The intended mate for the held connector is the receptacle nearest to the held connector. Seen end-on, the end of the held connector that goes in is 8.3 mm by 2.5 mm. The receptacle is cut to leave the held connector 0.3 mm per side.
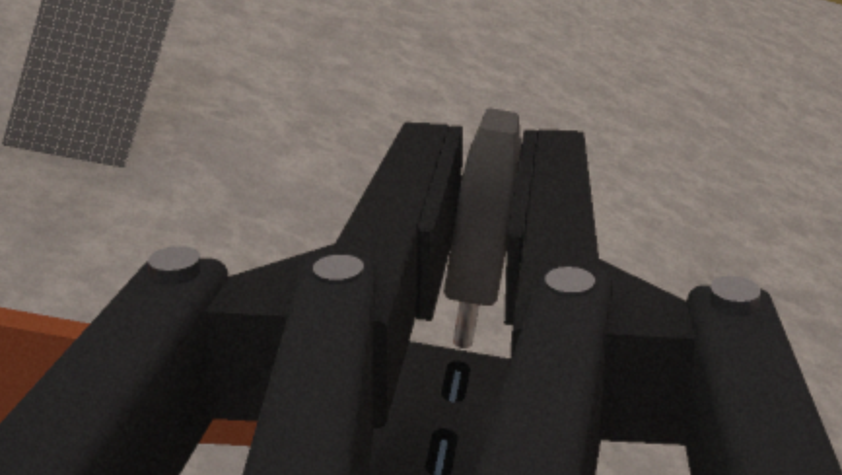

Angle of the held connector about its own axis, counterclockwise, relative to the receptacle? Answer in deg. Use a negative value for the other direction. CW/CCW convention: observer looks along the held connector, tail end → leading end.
0

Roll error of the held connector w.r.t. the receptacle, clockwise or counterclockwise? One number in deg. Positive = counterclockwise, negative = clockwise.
0

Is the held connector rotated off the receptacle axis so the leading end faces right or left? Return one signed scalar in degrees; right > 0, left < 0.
0

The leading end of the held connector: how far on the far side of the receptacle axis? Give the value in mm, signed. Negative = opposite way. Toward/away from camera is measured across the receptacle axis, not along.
-2.3
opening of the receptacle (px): (456, 380)
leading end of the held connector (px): (465, 331)
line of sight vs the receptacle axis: 56°
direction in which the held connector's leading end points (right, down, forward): [-0.17, 0.95, 0.27]
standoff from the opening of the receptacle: 8.9 mm
